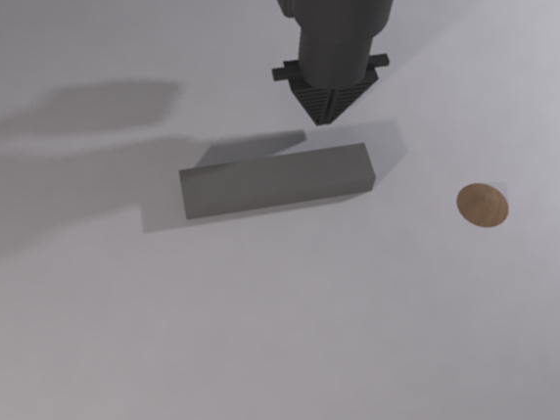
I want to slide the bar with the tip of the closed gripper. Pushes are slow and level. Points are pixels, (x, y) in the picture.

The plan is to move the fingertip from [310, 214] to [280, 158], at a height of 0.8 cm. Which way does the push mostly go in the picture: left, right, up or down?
up

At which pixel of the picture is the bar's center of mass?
[276, 180]

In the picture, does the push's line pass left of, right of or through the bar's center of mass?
Right of it

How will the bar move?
It slides, and turns counterclockwise by about 25° (seen from above).
